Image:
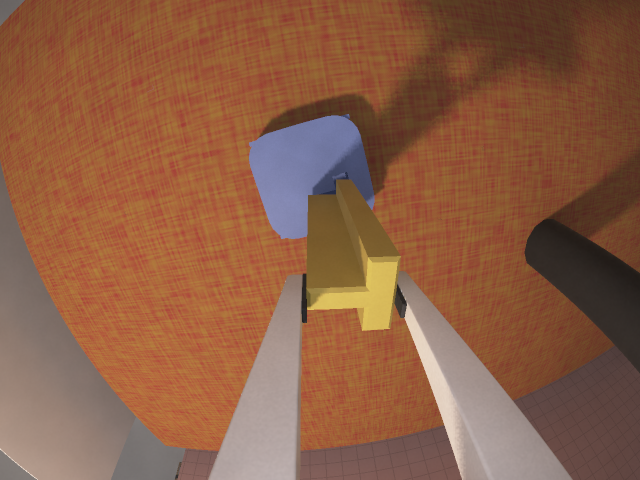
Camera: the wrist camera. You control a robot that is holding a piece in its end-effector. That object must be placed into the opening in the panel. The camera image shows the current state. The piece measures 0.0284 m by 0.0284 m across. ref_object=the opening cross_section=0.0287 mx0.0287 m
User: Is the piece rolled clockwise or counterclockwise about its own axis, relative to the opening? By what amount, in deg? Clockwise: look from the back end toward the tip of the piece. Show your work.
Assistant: Across its tip, its midline runs from [310, 200] to [348, 199]
Matched to the opening, that would run from [310, 205] to [348, 195]
So it's rolled about 14° clockwise
Answer: clockwise, 14 degrees

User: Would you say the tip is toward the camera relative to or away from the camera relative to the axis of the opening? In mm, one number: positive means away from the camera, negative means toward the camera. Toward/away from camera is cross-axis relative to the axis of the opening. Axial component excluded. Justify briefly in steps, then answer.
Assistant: Tip at [329, 199], opening at [331, 197]
Gap along the axis ≈ 5.4 mm
Pushed straight in, it lands at [328, 197]
Its miss has a component of 0.0 px away from the camera
Scale that way ≈ 1.4 px/mm
Offset = 0.0 / 1.4 = 0.0 mm
Answer: 0.0
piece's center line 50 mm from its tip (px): [335, 226]
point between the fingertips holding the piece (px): [347, 278]
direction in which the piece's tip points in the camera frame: [-0.03, -0.42, 0.91]
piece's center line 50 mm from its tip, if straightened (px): [336, 225]
